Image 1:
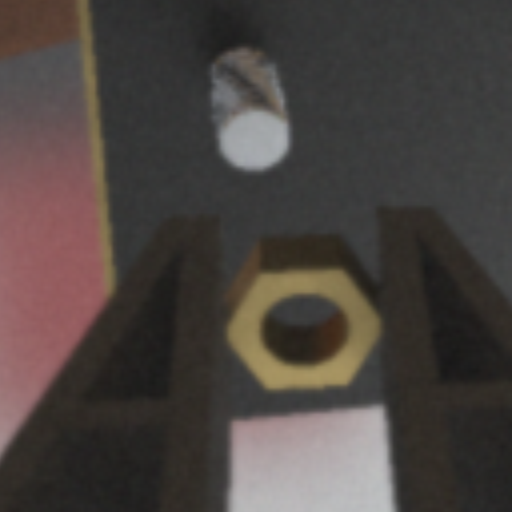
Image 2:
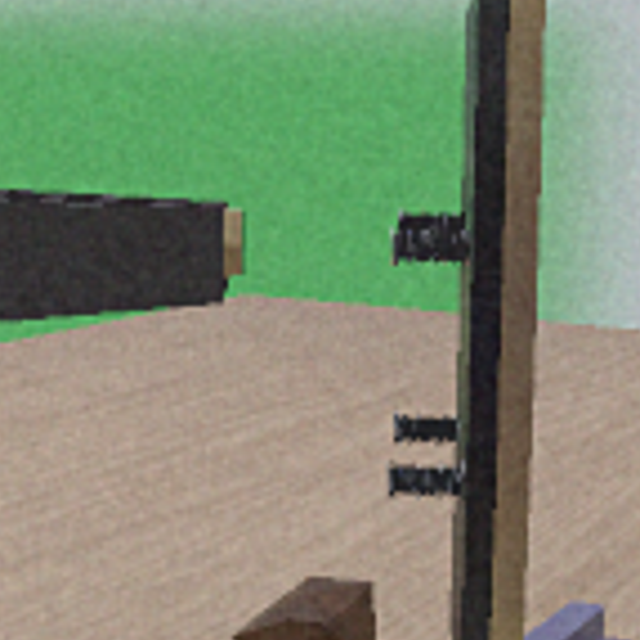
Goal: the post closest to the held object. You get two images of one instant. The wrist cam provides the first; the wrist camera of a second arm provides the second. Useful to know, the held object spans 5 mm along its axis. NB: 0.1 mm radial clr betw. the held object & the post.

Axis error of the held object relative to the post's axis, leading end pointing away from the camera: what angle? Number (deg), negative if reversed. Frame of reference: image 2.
5
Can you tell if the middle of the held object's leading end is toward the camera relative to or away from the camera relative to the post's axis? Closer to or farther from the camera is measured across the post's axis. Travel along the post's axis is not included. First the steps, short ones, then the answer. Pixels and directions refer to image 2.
Image 2: leading end at (243, 242), post at (392, 246)
Image 1: leading end at (302, 290), post at (255, 140)
Let g be the gap along the axis, d the offset away from image 2's camera, and s the offset downward in image 2
s ≈ -0.2 mm
In image 2 it looks 22.3 mm out along the axis: 1.0 g - 0.02 d = 22.3
In image 1 it looks 1.3 mm across the axis (right is positive): 1.0 d + 0.04 s = 1.3
Solving: g = 22.3 mm, d = 1.3 mm
Answer: Away
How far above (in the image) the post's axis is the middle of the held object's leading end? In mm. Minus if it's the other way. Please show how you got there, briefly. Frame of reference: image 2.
Leading end at (243, 242), post at (392, 246)
Gap along the axis ≈ 22.3 mm
Pushed straight on, it lands at (392, 244)
Its miss has a component of 1.2 px up in the image
Scale that way ≈ 6.76 px/mm
Offset = 1.2 / 6.76 = 0.2 mm
Answer: 0.2
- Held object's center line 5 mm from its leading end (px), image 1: (304, 329)
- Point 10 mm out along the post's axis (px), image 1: (267, 202)
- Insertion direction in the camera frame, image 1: [-0.17, -0.50, 0.85]
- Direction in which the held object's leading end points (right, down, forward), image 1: [-0.08, -0.49, 0.87]
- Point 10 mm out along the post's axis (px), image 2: (325, 244)
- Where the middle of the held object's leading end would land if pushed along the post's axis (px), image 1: (270, 140)
